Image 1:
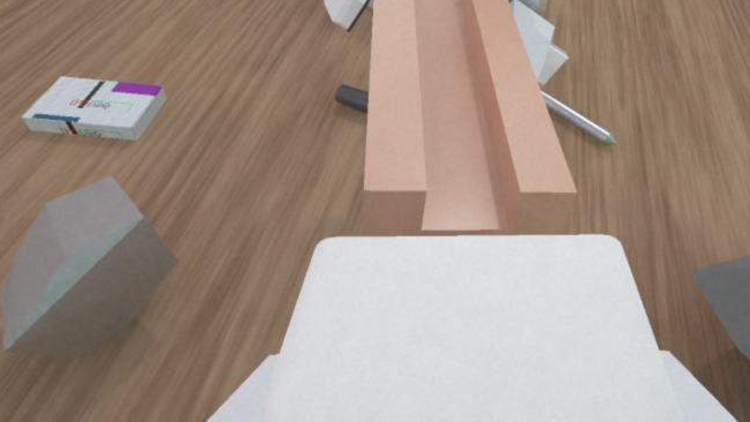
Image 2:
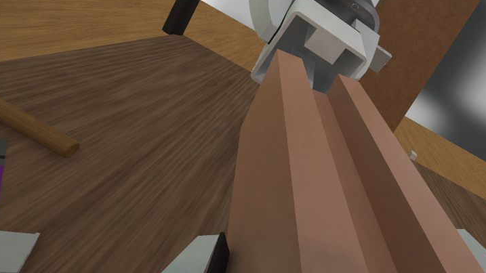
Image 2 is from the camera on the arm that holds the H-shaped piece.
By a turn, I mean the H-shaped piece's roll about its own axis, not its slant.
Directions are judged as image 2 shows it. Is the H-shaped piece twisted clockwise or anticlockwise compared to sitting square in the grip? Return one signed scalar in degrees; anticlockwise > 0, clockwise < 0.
-27.7
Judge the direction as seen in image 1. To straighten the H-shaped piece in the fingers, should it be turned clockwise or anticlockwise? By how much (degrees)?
Clockwise, 27.7°
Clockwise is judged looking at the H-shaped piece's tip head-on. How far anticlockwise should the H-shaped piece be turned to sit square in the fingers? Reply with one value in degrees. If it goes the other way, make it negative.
-27.7
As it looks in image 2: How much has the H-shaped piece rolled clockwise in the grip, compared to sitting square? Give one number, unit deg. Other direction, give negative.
27.7
